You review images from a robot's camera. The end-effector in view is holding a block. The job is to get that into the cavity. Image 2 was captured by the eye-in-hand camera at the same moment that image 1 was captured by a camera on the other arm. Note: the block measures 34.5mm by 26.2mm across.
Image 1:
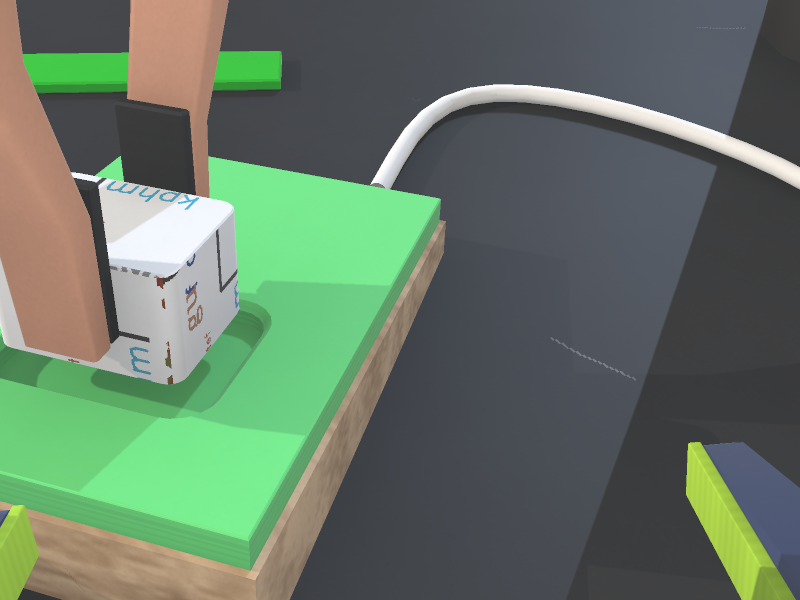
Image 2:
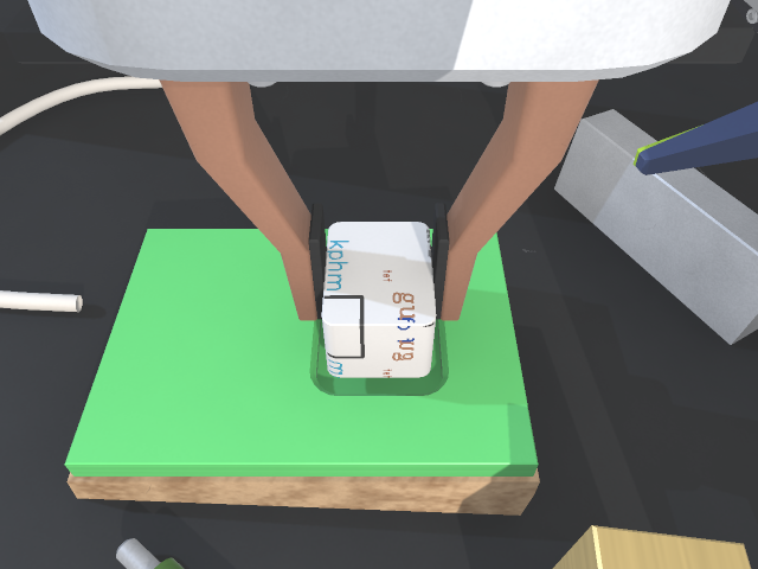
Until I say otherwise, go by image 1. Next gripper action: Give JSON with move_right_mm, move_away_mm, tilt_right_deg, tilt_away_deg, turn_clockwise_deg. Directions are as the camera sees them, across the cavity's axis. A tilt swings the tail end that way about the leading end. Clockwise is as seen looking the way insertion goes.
{"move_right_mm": 0.9, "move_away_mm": -0.7, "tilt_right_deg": 0, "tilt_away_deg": 0, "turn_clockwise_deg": 0}
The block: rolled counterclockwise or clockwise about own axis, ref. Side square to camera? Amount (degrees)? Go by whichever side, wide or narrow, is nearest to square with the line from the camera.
34 deg clockwise
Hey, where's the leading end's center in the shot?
(125, 324)
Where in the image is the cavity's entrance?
(132, 337)
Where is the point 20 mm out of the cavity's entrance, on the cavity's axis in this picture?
(119, 241)
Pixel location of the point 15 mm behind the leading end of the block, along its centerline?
(116, 252)
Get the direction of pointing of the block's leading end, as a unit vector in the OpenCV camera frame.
[-0.05, 0.83, 0.56]
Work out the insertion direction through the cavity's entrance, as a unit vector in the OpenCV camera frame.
[-0.05, 0.83, 0.56]
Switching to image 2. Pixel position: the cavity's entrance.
(379, 326)
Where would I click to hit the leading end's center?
(379, 323)
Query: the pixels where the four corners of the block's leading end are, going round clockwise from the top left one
(333, 276), (424, 276), (431, 378), (326, 378)
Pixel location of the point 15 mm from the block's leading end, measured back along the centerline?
(378, 286)
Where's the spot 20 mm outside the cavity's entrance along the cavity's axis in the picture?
(379, 276)
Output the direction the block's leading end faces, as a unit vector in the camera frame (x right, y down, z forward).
[0.00, 0.67, 0.75]
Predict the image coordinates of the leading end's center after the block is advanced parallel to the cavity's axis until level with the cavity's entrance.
(379, 329)
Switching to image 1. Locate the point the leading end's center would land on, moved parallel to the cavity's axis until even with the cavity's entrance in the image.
(127, 335)
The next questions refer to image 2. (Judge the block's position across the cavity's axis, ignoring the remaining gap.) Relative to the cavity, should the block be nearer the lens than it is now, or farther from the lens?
Farther
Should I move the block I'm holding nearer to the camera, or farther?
I should move it farther.
